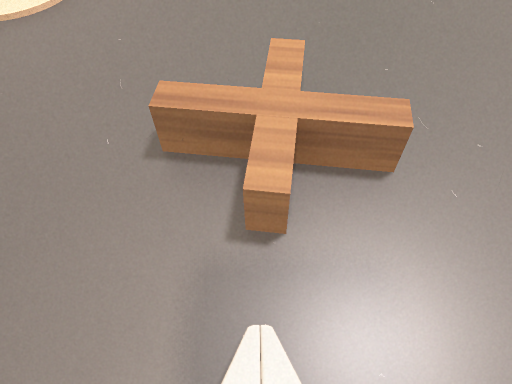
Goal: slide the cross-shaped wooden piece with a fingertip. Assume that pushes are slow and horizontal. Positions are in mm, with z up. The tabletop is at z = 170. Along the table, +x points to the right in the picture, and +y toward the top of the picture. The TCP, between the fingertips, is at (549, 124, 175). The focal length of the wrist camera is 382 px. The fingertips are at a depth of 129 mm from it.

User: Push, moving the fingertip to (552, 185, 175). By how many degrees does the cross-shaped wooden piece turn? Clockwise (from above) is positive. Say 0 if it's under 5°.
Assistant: 0

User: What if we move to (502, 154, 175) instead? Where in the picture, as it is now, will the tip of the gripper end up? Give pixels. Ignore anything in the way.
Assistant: (138, 249)
